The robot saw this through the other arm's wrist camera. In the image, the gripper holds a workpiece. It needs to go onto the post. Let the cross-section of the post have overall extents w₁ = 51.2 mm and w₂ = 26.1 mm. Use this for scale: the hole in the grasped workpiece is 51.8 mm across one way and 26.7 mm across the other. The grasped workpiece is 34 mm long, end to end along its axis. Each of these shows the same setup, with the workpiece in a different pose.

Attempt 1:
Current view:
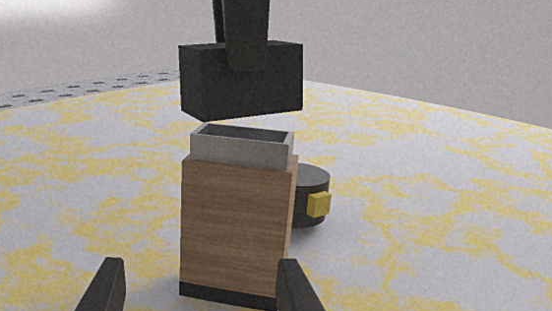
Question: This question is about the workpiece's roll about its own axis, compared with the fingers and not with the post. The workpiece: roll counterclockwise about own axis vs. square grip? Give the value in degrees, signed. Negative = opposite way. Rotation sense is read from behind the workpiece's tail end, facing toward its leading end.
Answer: 18
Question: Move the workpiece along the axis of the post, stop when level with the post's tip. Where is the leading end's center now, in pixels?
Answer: (240, 135)
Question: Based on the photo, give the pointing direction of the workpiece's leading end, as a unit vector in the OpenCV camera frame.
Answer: [0.04, 0.96, 0.29]

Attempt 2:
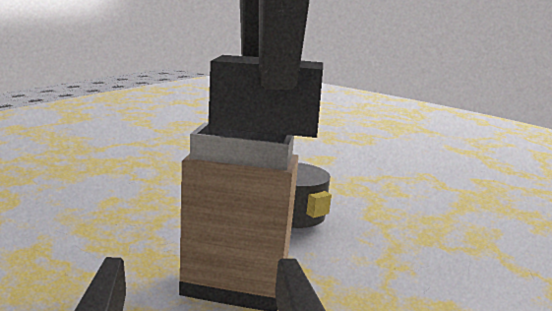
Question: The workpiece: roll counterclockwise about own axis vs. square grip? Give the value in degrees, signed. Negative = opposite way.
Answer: -20
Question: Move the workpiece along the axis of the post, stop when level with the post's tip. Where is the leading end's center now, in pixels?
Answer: (264, 134)
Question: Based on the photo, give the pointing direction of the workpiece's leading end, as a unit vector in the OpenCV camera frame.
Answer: [-0.03, 0.95, 0.30]

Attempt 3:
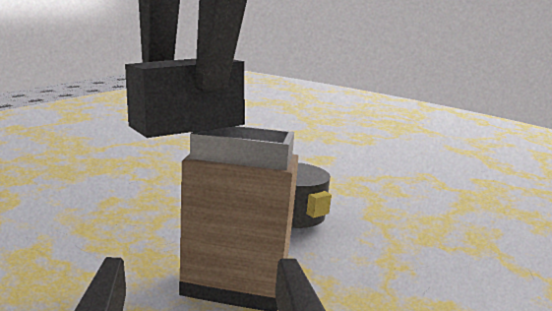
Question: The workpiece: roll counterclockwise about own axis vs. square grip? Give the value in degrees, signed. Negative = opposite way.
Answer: -18
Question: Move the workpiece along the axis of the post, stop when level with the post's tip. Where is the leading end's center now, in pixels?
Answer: (185, 129)
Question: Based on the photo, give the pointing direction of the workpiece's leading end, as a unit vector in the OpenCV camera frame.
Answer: [0.03, 0.96, 0.28]

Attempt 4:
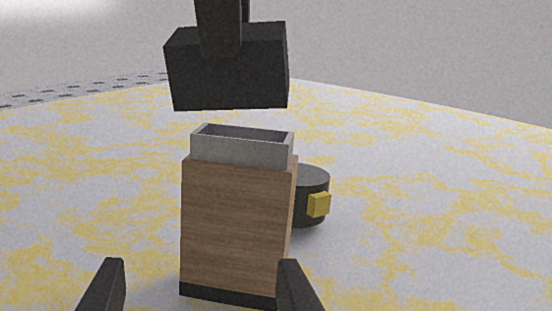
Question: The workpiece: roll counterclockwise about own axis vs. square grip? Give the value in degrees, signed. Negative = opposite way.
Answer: -2
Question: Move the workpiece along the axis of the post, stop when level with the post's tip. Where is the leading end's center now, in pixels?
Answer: (232, 137)
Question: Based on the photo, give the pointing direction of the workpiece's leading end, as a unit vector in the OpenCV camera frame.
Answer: [0.14, 0.85, 0.50]

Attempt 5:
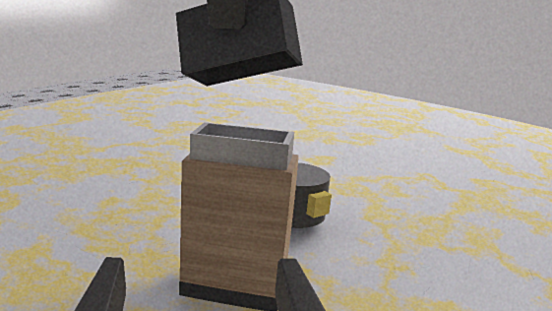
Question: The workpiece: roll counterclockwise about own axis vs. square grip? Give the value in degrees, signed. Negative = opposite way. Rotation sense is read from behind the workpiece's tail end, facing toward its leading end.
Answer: -5
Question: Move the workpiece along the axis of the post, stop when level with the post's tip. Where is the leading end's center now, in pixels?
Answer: (240, 135)
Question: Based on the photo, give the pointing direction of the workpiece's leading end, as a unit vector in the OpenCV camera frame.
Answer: [0.10, 0.98, -0.15]

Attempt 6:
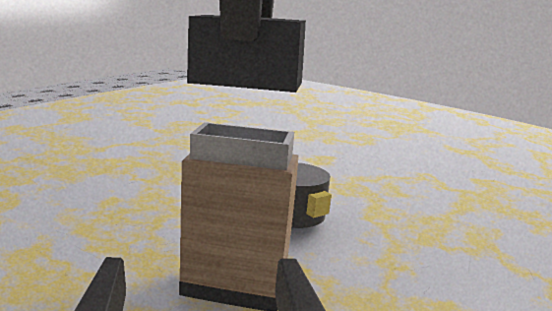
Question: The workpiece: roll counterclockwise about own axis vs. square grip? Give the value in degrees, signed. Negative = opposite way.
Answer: 0
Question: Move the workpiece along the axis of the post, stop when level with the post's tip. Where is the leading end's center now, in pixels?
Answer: (243, 132)
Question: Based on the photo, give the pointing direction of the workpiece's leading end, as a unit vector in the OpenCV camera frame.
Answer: [-0.03, 0.95, 0.30]

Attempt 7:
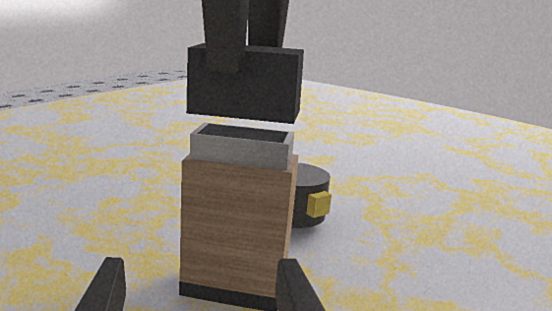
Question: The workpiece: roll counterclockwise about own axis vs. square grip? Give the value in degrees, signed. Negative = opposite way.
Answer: 17
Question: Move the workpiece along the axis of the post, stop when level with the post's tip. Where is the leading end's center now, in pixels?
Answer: (243, 132)
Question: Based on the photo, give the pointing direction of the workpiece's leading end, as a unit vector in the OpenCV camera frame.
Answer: [-0.02, 0.95, 0.30]
